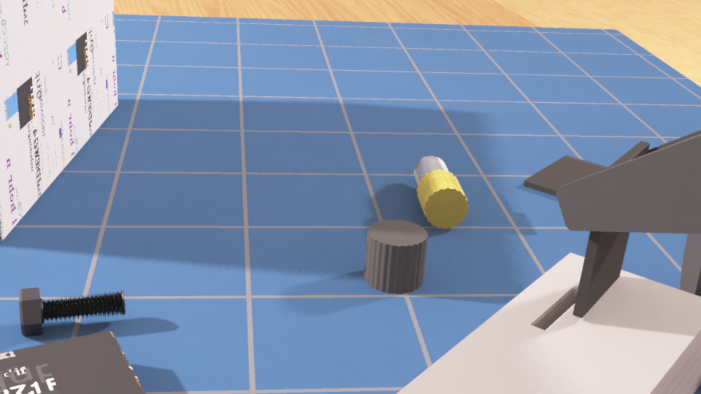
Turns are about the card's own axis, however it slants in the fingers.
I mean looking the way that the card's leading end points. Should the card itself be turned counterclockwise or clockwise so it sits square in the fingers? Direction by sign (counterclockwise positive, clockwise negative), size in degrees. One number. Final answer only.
-12
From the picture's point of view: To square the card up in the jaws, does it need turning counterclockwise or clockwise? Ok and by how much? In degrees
clockwise, 12°
